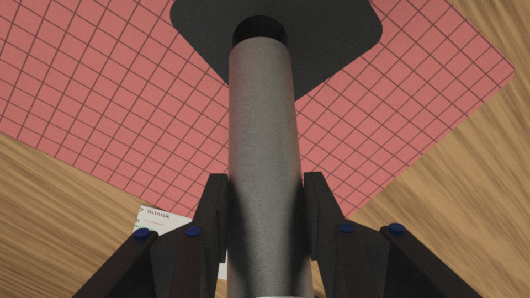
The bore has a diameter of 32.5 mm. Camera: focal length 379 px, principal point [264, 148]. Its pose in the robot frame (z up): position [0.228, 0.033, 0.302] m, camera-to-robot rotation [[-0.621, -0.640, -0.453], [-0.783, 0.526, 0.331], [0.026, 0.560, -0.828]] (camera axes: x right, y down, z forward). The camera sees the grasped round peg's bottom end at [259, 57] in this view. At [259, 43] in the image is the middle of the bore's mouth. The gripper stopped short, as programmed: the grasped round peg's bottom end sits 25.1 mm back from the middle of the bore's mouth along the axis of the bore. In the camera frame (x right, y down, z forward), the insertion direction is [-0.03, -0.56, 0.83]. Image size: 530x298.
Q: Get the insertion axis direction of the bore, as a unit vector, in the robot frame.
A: [0.00, 0.00, -1.00]

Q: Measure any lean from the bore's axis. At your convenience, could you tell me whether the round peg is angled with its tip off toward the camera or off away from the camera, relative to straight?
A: Toward

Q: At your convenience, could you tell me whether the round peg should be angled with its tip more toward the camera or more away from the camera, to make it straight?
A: Away

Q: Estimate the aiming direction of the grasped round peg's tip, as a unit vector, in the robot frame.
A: [0.35, -0.26, -0.90]

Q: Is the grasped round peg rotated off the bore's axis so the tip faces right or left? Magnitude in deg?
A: 0°

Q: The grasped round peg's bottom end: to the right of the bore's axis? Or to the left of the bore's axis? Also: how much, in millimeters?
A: 0.5 mm left

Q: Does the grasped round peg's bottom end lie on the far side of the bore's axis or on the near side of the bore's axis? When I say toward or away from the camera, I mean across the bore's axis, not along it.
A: near side
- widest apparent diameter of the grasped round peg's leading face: 53 px
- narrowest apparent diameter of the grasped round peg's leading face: 38 px
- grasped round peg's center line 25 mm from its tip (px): [261, 95]
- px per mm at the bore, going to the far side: 1.7
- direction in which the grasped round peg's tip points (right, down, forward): [-0.04, -0.86, 0.50]
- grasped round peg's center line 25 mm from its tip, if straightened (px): [260, 76]
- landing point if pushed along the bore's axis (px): [259, 41]
